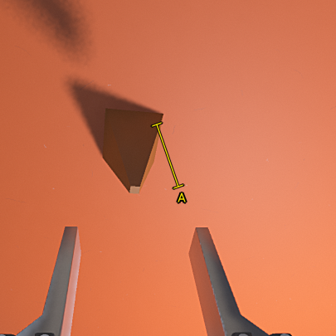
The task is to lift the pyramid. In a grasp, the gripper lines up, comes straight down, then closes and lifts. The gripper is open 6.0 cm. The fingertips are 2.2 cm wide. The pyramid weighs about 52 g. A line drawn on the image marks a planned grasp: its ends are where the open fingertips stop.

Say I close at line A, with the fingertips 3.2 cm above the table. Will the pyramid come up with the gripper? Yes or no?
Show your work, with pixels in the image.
Open fingertips: [156, 124] and [178, 186]
Way in: clear.
The fingers overlap it by 1.2 cm from their tips.
They meet a corner or a slope.
That's too steep for friction to hold.
Answer: No
